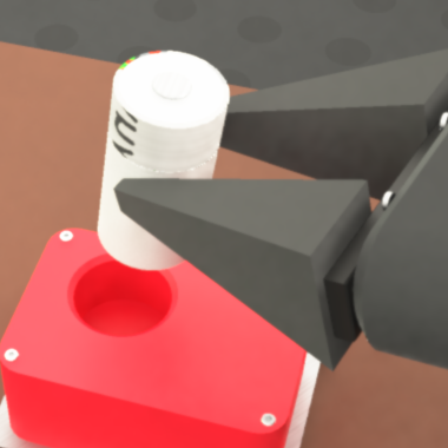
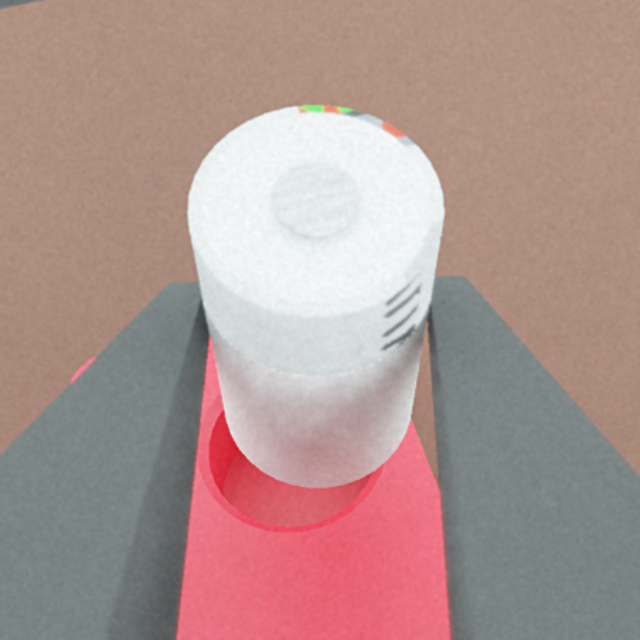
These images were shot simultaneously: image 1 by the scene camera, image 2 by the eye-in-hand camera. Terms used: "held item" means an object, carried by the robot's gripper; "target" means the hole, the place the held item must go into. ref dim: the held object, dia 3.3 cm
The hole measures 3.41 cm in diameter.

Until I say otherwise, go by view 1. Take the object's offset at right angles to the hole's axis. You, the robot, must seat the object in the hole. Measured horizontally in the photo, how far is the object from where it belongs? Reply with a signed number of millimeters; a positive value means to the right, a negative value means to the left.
+8.7 mm
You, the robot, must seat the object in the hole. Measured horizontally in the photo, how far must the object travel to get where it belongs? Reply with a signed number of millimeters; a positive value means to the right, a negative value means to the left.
-8.7 mm
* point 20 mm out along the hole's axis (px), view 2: [284, 391]
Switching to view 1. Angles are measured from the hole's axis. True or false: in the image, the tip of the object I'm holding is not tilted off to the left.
False
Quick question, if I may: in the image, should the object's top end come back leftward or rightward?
It should come back 6° leftward.
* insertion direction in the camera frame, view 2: [0.03, 0.62, 0.78]
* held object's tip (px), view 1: [148, 232]
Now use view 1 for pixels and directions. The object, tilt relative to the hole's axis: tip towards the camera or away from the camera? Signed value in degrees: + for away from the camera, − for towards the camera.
0
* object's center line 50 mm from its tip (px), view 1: [166, 116]
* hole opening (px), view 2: [292, 441]
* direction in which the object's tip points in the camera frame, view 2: [-0.02, 0.55, 0.83]
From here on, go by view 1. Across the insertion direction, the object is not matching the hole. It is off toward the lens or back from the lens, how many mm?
Back from the lens, 2.4 mm.
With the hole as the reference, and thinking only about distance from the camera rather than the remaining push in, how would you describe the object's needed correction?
Closer to the camera
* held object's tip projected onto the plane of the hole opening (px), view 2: [326, 467]
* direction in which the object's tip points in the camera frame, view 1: [-0.06, 0.64, 0.76]
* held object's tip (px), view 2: [318, 398]
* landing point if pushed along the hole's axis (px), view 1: [147, 287]
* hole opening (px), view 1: [122, 292]
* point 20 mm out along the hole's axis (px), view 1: [121, 254]
